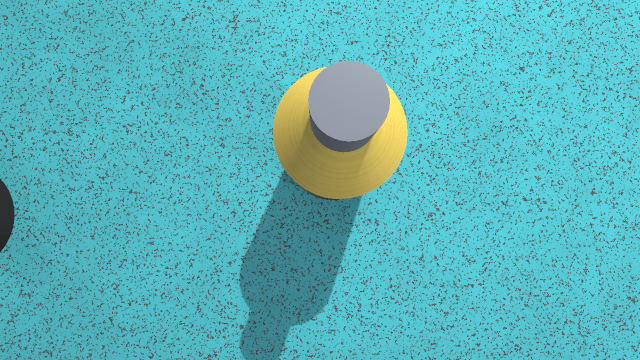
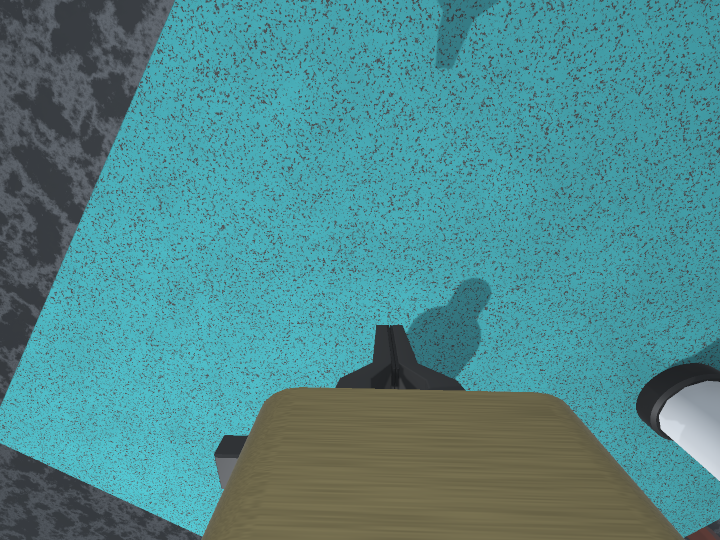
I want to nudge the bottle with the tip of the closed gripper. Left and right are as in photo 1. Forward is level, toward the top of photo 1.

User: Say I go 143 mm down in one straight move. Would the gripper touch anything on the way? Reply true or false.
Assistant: false
